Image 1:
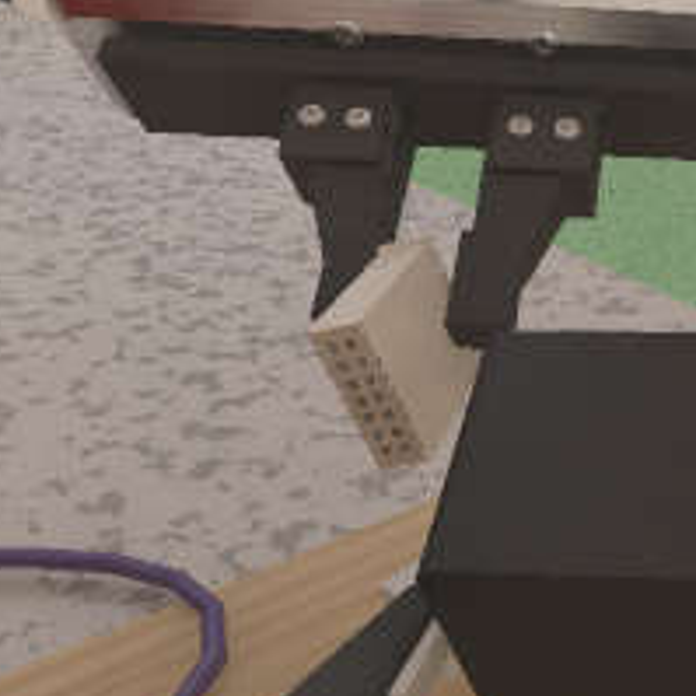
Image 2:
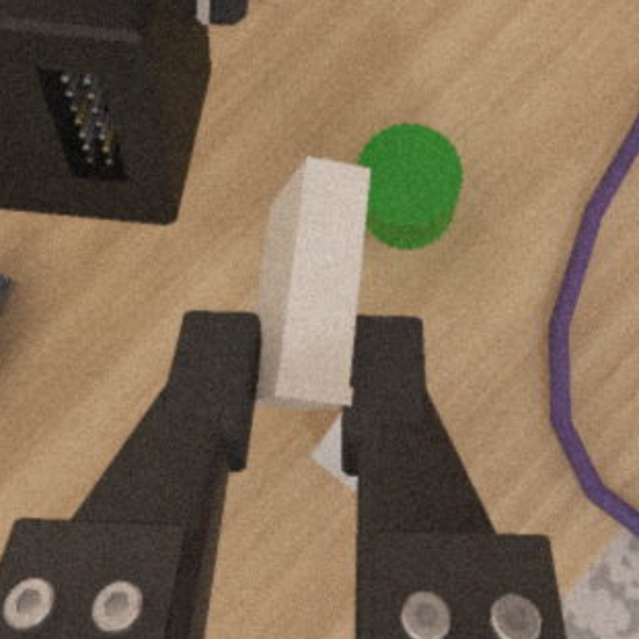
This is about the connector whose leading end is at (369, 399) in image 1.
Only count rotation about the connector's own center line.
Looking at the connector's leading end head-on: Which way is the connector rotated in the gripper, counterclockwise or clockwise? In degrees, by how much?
Counterclockwise, 17.3°
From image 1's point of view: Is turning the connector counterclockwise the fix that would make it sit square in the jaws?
No
